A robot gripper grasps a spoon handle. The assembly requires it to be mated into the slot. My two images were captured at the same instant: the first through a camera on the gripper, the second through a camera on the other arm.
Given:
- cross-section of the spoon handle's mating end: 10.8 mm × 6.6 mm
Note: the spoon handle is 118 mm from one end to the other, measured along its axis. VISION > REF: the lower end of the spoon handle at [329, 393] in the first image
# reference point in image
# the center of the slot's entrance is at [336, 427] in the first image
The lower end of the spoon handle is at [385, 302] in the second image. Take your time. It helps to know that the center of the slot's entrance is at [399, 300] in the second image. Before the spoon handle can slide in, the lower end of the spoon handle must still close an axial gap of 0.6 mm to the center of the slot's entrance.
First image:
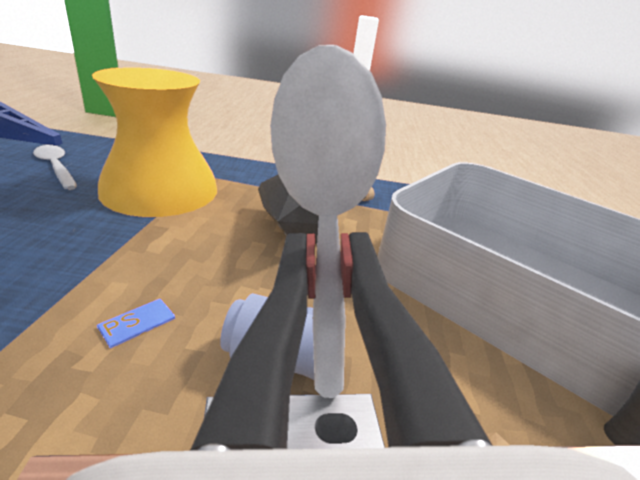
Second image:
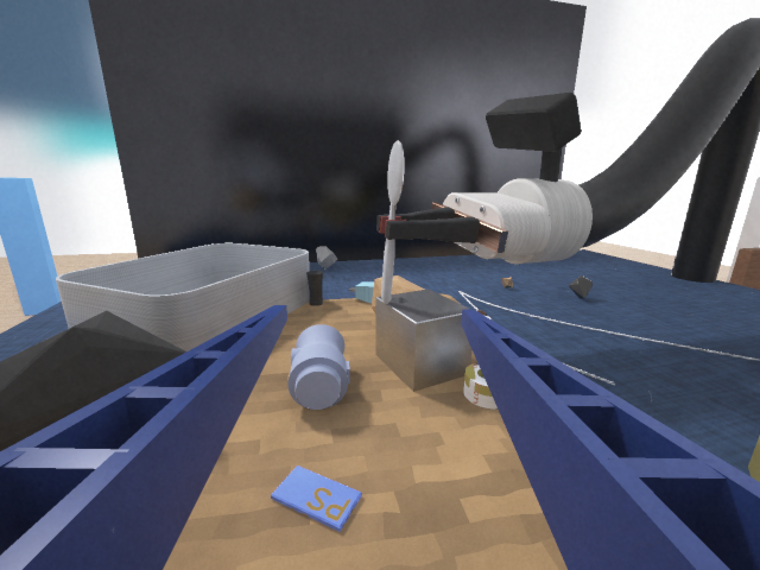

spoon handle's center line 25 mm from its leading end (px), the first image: [328, 347]
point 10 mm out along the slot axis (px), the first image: [340, 410]
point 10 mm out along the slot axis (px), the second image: [400, 288]
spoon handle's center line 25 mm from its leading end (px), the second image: [387, 272]
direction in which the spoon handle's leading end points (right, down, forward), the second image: [-0.06, 0.91, 0.40]
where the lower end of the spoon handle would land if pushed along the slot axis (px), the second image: [385, 302]
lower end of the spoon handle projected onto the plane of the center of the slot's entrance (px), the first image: [329, 394]
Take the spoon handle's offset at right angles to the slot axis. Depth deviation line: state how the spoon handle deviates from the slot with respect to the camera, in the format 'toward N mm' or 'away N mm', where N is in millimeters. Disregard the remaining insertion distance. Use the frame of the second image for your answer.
toward 7.1 mm
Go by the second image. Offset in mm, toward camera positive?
7.1 mm
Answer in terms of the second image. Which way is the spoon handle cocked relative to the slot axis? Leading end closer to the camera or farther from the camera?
farther
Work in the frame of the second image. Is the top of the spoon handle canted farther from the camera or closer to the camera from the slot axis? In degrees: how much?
7° closer
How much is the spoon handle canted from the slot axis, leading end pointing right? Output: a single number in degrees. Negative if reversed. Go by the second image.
-3
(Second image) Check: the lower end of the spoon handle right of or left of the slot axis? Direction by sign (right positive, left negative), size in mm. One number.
-11.3
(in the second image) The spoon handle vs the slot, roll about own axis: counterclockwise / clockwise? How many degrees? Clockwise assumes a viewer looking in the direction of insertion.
9° clockwise
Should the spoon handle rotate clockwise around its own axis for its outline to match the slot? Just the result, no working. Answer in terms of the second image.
no
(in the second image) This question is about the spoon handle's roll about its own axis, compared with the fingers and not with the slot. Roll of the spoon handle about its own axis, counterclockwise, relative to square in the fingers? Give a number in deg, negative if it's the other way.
-3
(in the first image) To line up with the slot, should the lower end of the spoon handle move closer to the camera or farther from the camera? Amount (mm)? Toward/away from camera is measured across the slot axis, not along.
12.3 mm closer
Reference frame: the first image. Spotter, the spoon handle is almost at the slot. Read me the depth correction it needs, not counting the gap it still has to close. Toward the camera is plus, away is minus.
+12.3 mm
